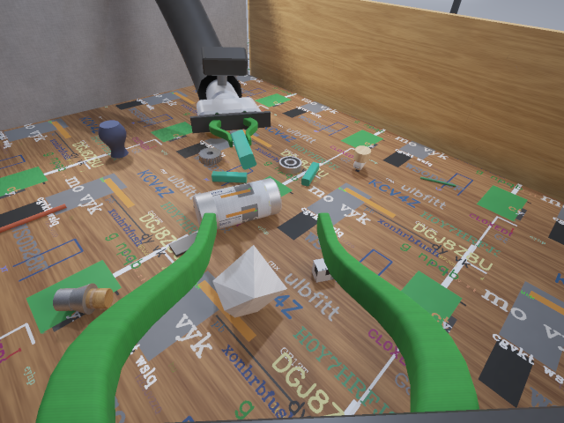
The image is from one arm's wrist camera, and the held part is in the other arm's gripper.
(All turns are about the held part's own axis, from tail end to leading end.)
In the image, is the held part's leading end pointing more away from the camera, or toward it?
Toward
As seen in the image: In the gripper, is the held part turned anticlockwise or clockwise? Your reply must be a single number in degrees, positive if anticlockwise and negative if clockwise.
17
